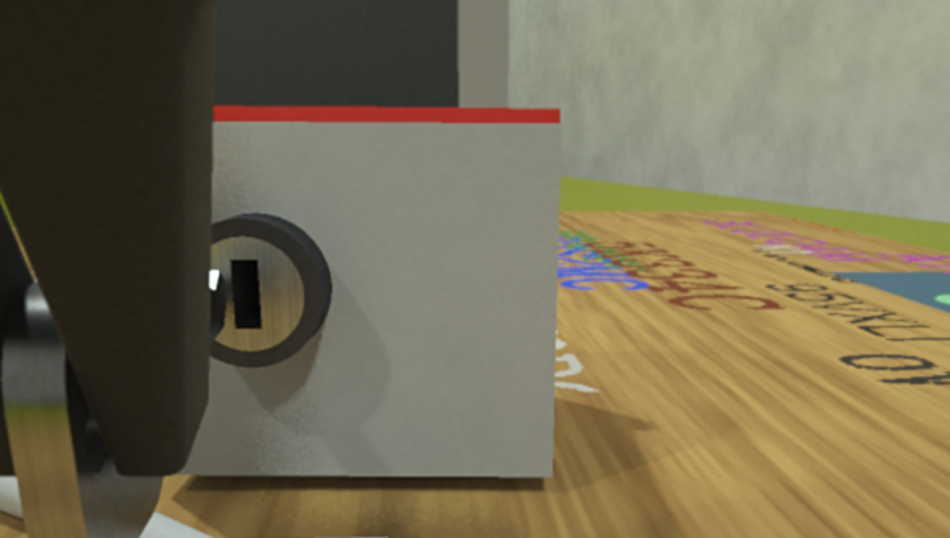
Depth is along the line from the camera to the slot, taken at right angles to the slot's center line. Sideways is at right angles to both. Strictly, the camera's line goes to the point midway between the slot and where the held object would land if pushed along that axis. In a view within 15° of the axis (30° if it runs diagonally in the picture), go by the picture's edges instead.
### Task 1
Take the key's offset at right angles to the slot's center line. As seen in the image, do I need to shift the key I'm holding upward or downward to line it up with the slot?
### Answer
downward

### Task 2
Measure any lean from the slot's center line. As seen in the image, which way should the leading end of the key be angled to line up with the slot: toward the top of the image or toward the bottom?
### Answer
bottom

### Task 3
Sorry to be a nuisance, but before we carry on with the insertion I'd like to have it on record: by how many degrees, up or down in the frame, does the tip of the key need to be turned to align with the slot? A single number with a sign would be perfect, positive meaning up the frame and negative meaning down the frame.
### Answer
-4.8°

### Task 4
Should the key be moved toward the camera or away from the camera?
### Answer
toward the camera

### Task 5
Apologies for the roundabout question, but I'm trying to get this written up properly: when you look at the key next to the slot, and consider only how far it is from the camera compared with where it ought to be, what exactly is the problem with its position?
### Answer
It's too far from the camera

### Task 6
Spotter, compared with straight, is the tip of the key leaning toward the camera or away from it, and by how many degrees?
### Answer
Away from the camera, 4.1°

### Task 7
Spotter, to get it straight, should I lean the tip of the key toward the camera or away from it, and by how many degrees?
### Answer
Toward the camera, 4.1°

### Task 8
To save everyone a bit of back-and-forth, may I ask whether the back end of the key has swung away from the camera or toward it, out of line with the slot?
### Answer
Toward
